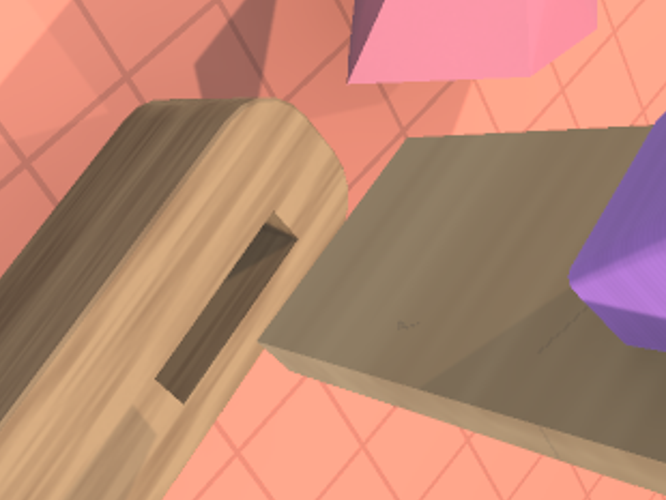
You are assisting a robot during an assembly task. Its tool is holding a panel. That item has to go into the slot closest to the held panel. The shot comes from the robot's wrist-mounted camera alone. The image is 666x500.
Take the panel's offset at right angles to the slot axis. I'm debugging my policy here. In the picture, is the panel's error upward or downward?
Upward
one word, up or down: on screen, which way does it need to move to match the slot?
down
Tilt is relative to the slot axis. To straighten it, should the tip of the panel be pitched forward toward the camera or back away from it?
The tip should be pitched forward toward the camera.
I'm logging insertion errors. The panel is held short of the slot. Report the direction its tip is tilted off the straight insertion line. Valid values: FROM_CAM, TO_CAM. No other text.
FROM_CAM
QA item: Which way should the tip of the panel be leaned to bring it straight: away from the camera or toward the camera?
The tip should be leaned 10.2° toward the camera.
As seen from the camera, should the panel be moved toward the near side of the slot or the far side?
far
